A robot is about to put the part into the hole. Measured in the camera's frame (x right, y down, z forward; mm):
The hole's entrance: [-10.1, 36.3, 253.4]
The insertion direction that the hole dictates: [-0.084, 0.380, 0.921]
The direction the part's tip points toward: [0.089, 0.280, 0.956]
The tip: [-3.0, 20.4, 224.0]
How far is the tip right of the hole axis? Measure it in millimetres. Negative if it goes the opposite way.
4.3

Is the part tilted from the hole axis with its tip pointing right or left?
right

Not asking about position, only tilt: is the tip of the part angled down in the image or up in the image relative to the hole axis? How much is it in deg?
up, 6°

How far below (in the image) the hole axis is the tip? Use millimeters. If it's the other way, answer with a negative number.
-3.4
